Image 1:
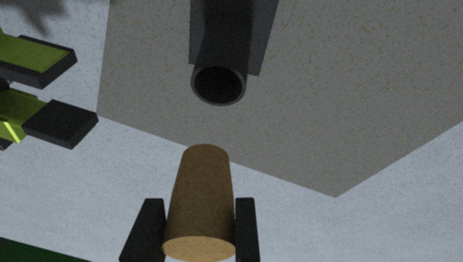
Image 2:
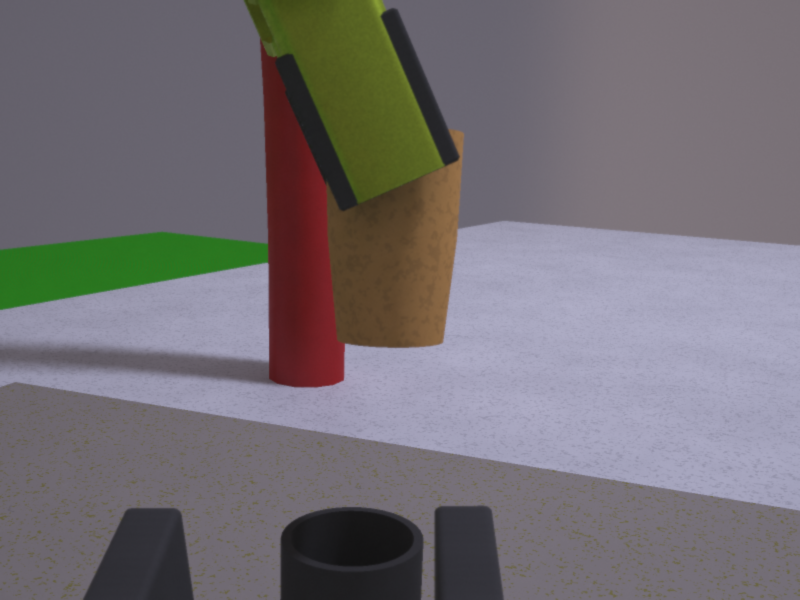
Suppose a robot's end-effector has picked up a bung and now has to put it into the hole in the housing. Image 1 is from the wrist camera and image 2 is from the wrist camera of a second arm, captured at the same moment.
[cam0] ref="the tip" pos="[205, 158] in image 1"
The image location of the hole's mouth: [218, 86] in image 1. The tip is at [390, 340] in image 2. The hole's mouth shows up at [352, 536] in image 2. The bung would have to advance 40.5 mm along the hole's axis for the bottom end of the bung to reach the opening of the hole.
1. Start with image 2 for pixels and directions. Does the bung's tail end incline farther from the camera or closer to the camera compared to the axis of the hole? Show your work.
If it were straight, the bung would be seen about 77° from end-on
It's seen about 83° from end-on
Its tail end leans 83 - 77 = 6° farther from the camera, so its tip points closer to the camera
Final answer: Farther
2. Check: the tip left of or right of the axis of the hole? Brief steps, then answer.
Tip at [390, 340], hole at [352, 536]
Gap along the axis ≈ 40.5 mm
Pushed straight in, it lands at [384, 537]
Its miss has a component of 31.6 px right
Scale that way ≈ 5.0 px/mm
Offset = 31.6 / 5.0 = 6.3 mm
Final answer: Right
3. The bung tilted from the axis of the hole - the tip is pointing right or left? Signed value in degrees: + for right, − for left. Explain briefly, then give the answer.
Tip at [390, 340]
20 mm back along its center line: [392, 235]
If it were straight, that would be at [393, 236]
The difference has a component of 0.9 px left
At about 5.32 px/mm, that's 0.9 / 5.32 = 0.2 mm
Its tail end leans asin(0.2 / 20) = 1° that way, so its tip points right
Final answer: 1
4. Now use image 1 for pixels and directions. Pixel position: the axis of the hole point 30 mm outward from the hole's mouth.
[208, 130]
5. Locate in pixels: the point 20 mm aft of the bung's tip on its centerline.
[202, 200]
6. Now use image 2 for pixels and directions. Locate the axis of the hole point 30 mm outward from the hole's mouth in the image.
[355, 392]
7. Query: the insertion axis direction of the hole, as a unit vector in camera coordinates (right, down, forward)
[-0.03, 0.98, 0.20]
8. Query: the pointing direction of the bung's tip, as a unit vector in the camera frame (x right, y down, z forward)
[-0.02, 1.00, 0.09]
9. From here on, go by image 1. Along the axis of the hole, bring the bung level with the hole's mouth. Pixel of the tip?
[218, 95]
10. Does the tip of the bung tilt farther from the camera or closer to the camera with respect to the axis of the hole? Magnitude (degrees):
1° farther
